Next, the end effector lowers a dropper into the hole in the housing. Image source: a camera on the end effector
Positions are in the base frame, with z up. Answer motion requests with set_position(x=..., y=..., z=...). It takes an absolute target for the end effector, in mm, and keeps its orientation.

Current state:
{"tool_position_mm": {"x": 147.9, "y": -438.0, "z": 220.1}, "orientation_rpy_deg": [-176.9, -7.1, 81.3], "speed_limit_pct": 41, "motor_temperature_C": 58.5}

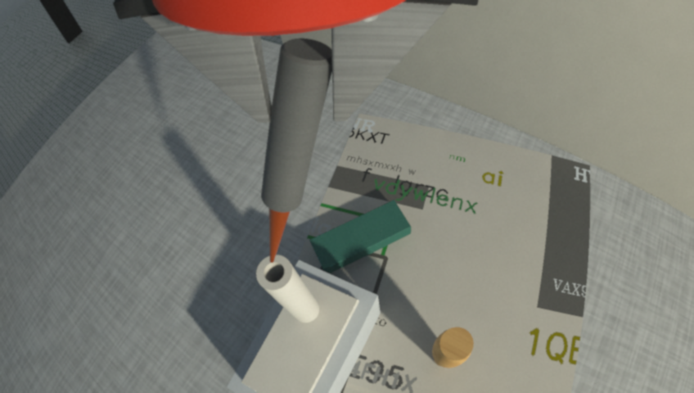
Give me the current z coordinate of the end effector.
220.1 mm
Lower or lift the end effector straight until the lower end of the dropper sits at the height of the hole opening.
set_position(x=147.9, y=-438.0, z=211.9)
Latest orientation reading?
[-176.9, -7.1, 81.3]
